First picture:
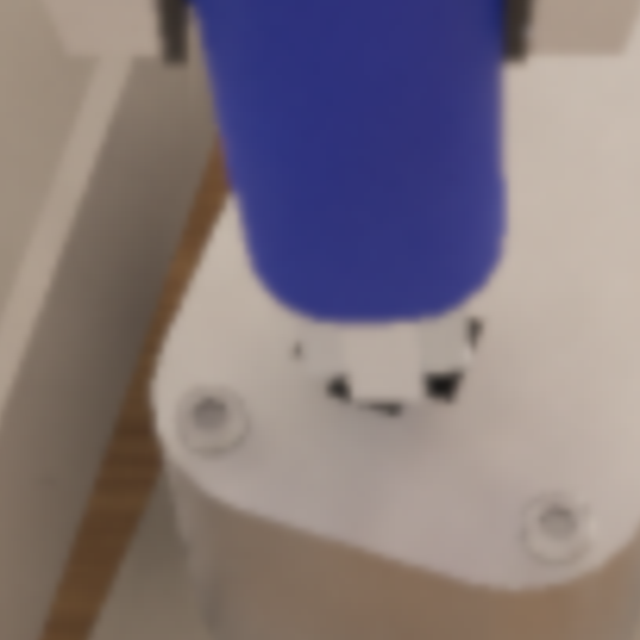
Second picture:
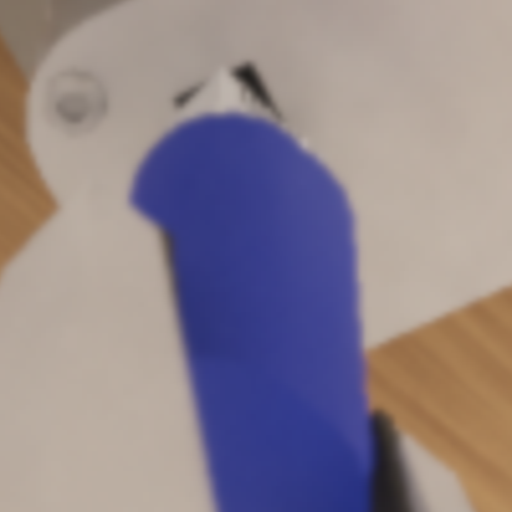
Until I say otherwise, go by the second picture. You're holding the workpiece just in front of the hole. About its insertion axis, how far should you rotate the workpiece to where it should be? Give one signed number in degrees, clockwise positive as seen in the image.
+20°
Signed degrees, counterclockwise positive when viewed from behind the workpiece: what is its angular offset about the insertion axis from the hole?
+20
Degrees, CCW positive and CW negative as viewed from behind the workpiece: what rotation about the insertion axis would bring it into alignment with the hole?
-20°
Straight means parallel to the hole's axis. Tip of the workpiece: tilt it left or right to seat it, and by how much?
Left by 2°
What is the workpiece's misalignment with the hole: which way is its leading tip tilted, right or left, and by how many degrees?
Right, 2 degrees
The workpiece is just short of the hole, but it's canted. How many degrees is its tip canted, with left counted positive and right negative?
-2°
